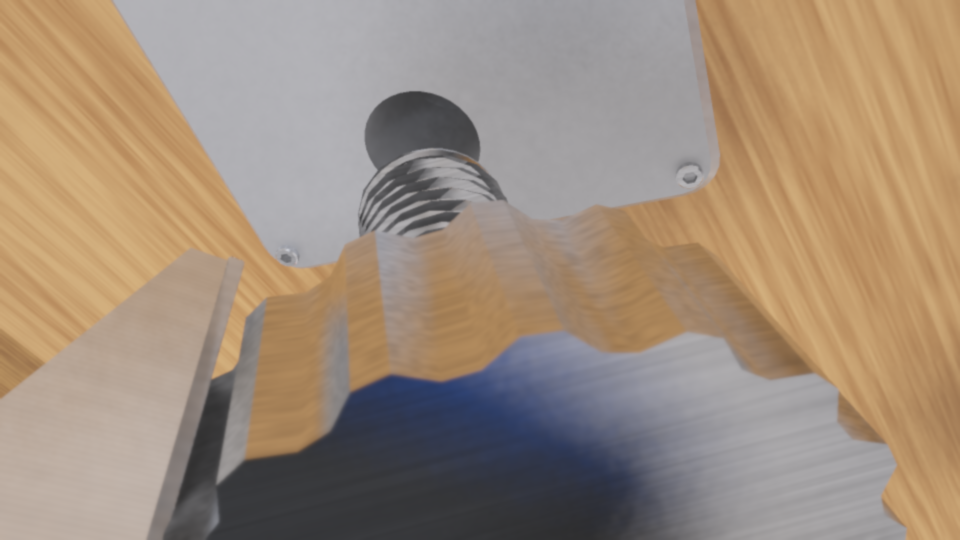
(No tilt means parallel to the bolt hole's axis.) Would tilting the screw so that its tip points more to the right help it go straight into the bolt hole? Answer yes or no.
yes

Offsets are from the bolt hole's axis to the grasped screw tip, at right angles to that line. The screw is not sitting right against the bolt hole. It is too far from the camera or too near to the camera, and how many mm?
Too near to the camera, by 12.4 mm.

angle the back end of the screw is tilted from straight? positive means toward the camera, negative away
+15°

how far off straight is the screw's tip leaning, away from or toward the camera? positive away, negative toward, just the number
+15°

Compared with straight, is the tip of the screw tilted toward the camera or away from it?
The tip is tilted 15° away from the camera.

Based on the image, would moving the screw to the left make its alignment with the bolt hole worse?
No

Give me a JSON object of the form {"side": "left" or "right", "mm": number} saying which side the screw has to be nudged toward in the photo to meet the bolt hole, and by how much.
{"side": "left", "mm": 4.8}

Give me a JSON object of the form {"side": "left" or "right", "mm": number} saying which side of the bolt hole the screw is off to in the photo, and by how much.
{"side": "right", "mm": 4.8}
